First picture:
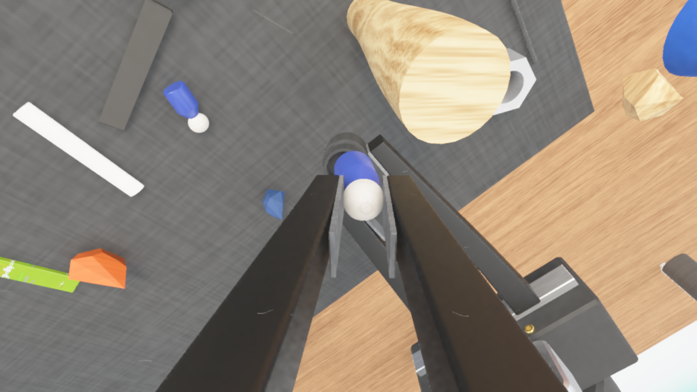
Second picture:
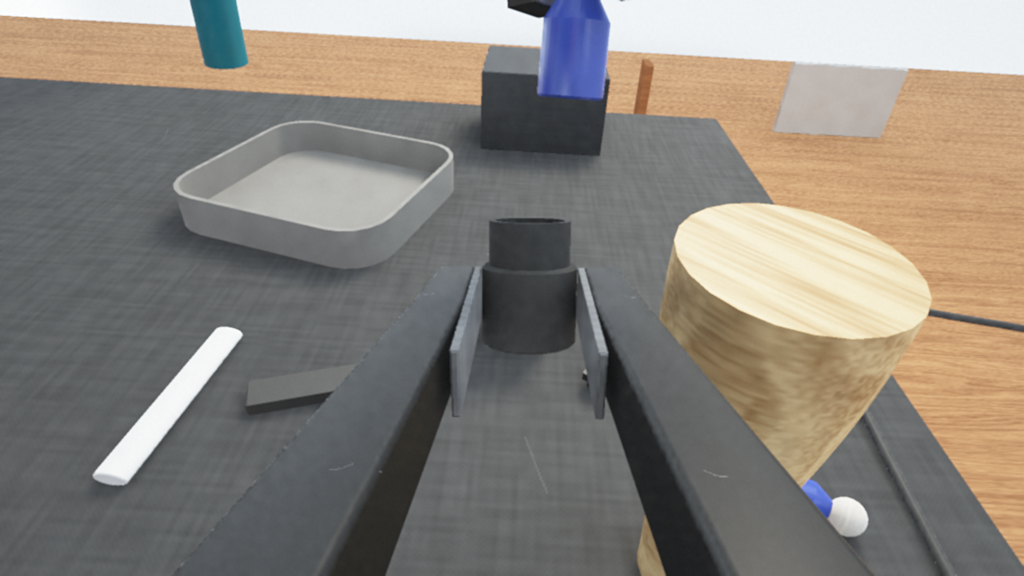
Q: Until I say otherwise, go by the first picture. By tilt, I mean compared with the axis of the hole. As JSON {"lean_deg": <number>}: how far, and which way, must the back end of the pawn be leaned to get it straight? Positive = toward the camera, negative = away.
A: {"lean_deg": 3}
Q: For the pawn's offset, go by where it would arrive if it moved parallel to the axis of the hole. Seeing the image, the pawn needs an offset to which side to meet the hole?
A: The left
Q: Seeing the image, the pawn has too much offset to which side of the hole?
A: The right
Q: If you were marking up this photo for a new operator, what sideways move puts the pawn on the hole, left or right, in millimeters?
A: Left, 3.4 mm
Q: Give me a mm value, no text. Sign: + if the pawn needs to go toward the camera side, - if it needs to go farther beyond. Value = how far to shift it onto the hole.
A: -7.7
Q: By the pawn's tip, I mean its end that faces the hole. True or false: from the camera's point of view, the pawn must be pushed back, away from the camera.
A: True
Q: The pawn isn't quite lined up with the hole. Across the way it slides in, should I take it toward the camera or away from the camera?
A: away
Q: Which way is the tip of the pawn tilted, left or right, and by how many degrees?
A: Left, 8 degrees
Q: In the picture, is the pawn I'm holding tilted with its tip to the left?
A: Yes
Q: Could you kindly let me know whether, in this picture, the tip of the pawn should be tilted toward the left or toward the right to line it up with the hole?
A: The tip should be tilted toward the right.
